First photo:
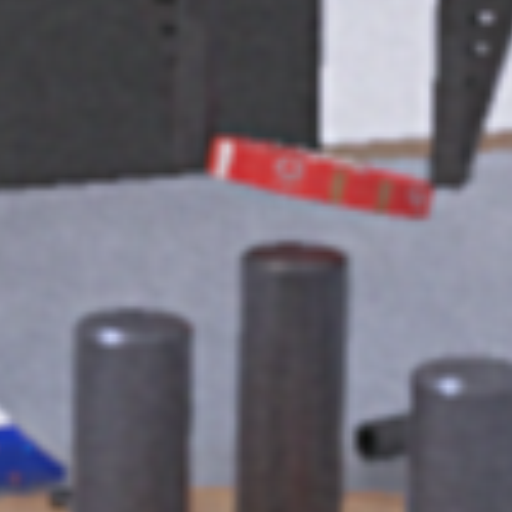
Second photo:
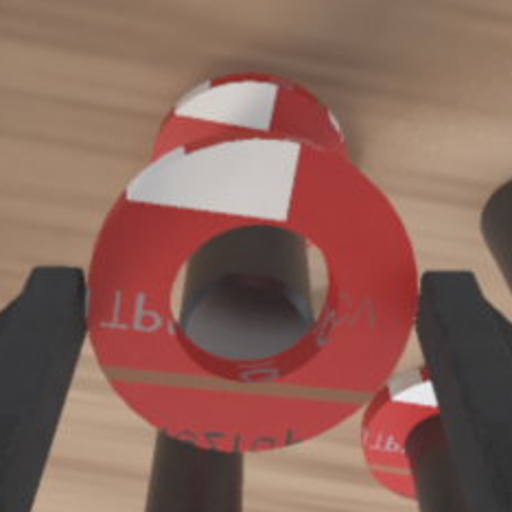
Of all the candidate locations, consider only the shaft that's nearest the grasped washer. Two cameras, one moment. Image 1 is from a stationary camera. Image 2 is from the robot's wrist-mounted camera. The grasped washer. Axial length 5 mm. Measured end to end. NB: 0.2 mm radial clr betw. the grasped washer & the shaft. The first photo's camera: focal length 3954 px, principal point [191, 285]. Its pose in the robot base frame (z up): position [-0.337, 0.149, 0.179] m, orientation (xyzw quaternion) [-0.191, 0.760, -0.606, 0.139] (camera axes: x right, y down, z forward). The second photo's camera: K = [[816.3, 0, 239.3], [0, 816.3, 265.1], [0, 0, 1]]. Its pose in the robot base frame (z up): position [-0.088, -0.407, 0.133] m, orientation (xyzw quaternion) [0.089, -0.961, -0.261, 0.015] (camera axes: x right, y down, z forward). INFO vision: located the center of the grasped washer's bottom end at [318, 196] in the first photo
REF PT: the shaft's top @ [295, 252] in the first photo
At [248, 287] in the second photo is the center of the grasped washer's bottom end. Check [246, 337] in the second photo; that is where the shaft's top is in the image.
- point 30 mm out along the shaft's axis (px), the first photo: [301, 46]
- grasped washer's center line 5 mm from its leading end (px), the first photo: [325, 162]
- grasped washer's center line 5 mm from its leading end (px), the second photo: [255, 305]
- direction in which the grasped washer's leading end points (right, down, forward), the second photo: [-0.12, -0.33, 0.94]
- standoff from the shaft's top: 6.2 mm
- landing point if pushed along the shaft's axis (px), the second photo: [249, 258]
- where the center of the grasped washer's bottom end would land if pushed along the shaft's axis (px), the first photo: [316, 237]
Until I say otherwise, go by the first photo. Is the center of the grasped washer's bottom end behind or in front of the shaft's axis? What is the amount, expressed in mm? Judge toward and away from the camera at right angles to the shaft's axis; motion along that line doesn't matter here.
behind, 10.2 mm
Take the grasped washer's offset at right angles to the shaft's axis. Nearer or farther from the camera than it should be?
farther
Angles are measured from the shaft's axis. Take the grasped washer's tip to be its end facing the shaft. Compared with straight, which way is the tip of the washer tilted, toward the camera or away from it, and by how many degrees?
Toward the camera, 9°
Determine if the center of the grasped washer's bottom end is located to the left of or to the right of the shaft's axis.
right
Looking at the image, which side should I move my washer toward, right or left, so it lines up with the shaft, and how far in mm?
Left, 3.0 mm
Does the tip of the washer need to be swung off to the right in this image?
Yes.
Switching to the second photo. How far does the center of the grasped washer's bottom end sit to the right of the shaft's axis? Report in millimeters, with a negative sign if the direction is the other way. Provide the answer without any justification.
0.2
